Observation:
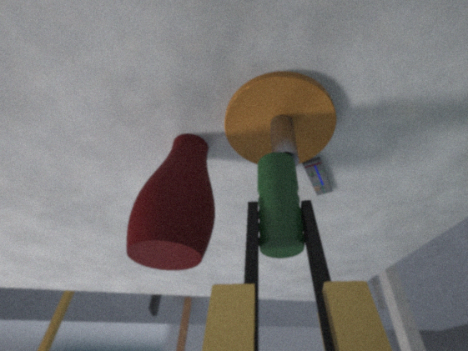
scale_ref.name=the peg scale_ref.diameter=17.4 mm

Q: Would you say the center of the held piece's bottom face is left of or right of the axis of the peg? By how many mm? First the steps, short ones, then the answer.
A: Leading end at [276, 165], peg at [285, 161]
Gap along the axis ≈ 2.3 mm
Pushed straight on, it lands at [276, 163]
Its miss has a component of 9.5 px left
Scale that way ≈ 1.54 px/mm
Offset = 9.5 / 1.54 = 6.2 mm
So: Left, 6.2 mm
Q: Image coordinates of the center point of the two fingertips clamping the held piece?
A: [279, 207]
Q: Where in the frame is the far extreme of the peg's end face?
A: [286, 170]
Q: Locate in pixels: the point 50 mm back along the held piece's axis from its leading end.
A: [281, 234]
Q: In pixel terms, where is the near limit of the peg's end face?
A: [284, 151]
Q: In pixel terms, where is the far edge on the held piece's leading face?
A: [277, 177]
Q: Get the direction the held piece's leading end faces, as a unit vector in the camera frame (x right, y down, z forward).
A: [-0.02, -0.78, 0.63]
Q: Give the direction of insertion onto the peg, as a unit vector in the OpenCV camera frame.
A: [-0.02, -0.78, 0.63]
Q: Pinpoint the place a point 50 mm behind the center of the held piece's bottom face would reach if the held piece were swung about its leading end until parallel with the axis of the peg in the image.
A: [281, 234]
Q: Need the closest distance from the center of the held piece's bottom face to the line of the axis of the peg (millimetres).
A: 6.2 mm
